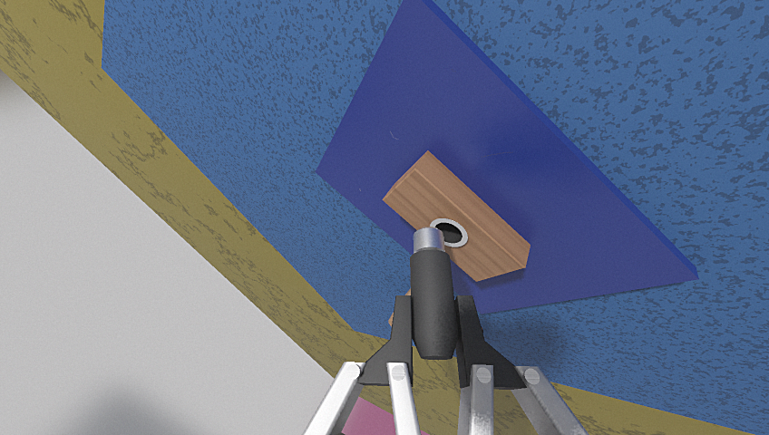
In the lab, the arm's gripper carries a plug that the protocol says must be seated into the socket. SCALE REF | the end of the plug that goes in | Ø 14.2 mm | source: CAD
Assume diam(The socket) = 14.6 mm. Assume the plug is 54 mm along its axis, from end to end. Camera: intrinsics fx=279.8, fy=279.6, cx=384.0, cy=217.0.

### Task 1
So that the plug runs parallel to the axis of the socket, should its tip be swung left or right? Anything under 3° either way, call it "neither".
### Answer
right

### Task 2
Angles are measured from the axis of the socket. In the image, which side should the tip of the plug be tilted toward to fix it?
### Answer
Right

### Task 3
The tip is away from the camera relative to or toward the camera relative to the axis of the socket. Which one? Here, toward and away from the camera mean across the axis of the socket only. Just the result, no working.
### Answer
toward

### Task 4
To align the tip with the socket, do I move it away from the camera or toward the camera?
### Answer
away

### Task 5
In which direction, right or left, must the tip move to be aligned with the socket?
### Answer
right

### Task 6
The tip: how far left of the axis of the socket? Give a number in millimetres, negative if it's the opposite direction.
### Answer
9

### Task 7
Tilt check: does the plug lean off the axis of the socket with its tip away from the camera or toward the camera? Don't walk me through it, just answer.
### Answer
toward
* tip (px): (427, 231)
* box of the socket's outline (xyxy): [434, 222, 462, 243]
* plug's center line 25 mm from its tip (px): (431, 281)
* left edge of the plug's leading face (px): (417, 230)
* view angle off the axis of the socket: 50°
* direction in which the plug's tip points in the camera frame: [0.03, -0.84, 0.55]
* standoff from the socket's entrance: 10 mm
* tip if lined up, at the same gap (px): (441, 246)
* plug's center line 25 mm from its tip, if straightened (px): (405, 271)
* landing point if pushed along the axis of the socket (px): (435, 218)
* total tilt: 28°
